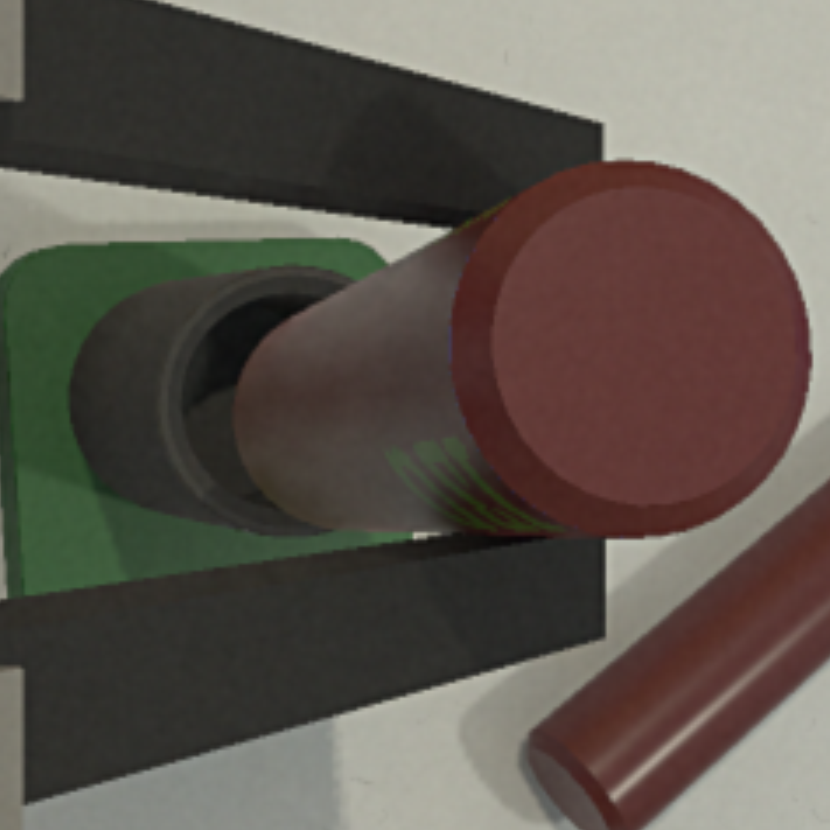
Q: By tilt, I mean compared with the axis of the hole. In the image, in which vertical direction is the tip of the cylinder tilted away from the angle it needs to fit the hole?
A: Down

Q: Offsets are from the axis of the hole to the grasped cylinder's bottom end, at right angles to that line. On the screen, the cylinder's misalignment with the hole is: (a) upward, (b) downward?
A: (b) downward

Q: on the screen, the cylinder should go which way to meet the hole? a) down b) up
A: b

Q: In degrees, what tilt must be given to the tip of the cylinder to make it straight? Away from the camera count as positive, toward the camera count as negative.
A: -9.1°

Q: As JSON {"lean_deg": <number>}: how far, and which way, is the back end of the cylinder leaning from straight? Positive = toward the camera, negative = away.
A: {"lean_deg": 9.1}

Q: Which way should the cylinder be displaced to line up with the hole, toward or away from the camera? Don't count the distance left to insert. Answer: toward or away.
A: away
